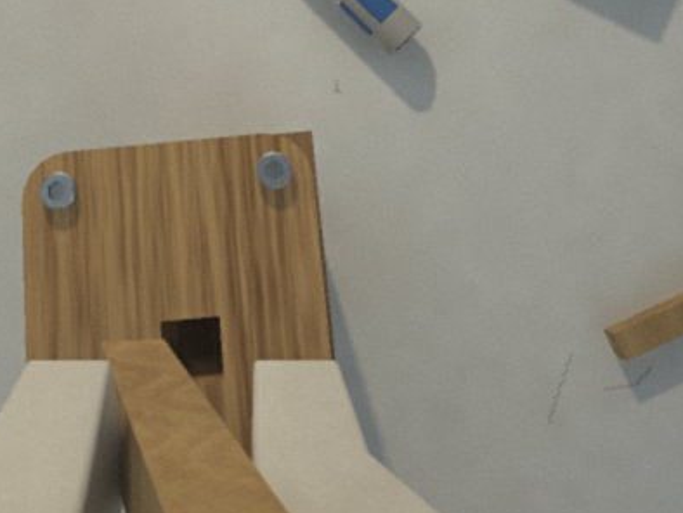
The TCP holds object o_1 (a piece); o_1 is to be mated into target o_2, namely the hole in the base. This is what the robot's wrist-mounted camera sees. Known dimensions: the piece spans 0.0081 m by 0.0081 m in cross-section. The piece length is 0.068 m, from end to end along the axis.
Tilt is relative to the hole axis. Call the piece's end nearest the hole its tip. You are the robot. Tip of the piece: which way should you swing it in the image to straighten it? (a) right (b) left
a

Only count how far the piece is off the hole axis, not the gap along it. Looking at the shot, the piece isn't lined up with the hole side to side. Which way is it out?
Left

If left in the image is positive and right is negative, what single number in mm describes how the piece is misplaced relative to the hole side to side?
+7 mm

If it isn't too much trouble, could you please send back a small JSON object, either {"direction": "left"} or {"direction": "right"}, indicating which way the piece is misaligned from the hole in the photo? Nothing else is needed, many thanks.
{"direction": "left"}

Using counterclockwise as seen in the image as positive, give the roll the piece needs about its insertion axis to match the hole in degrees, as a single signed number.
5

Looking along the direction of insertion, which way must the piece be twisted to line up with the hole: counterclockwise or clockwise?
counterclockwise

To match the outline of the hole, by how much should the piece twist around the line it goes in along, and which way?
Anticlockwise, 5°.

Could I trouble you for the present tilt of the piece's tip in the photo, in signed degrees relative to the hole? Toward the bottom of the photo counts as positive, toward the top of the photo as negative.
-3°

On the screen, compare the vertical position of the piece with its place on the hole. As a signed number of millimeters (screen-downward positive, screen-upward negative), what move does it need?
-1 mm

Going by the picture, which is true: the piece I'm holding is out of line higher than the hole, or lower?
lower

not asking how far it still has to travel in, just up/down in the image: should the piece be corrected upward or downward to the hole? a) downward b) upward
b
